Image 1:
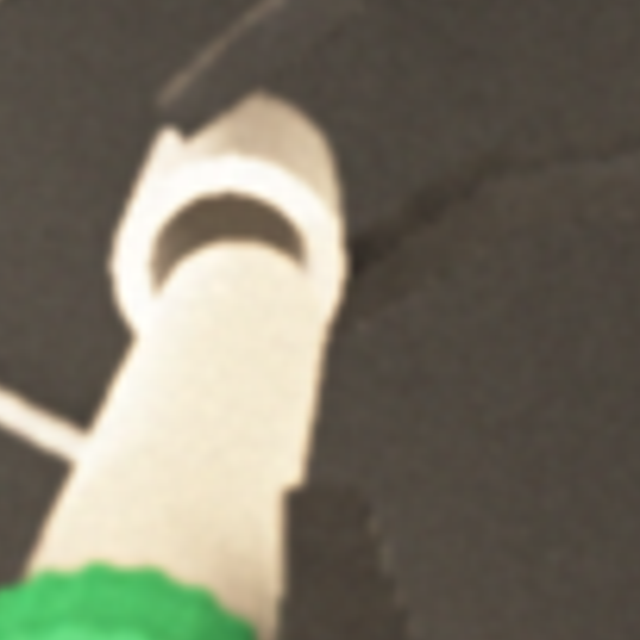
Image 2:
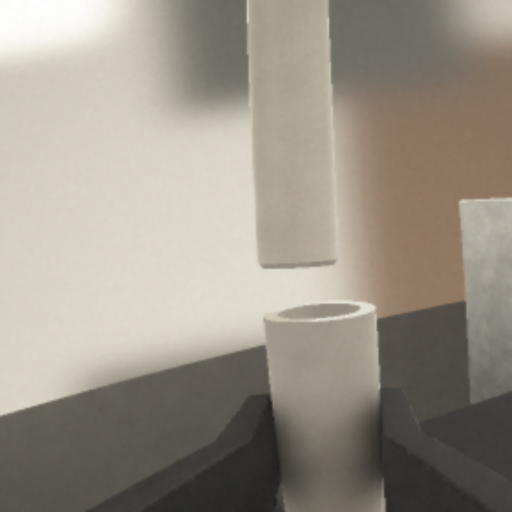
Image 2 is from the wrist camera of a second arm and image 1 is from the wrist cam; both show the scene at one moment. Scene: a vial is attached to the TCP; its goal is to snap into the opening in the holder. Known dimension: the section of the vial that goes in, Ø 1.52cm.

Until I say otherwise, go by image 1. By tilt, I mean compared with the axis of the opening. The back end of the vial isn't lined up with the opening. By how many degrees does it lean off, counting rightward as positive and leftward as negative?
-2.8°
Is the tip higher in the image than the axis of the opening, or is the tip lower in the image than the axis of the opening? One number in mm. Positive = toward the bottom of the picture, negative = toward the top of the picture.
3.2
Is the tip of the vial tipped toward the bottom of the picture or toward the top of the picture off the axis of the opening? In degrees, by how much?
0.4 deg up
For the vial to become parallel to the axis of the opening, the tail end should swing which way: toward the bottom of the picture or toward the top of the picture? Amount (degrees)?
0.4 deg up
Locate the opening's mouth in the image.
(229, 268)
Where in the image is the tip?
(241, 321)
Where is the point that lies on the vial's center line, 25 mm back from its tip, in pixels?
(217, 395)
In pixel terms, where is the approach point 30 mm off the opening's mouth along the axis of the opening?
(217, 344)
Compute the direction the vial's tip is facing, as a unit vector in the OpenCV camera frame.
[0.09, -0.42, 0.90]
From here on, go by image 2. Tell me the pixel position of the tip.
(298, 265)
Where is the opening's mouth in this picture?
(319, 310)
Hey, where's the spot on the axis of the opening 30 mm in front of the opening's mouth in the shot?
(307, 152)
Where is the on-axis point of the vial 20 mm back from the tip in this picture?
(293, 160)
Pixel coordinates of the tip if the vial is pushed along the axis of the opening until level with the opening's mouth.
(302, 311)
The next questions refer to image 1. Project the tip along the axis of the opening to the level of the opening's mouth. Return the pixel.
(243, 300)
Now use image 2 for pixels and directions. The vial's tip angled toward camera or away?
toward
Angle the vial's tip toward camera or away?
away
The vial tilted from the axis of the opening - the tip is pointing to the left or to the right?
Left
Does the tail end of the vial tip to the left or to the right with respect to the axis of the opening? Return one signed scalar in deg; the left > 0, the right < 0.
-1.7
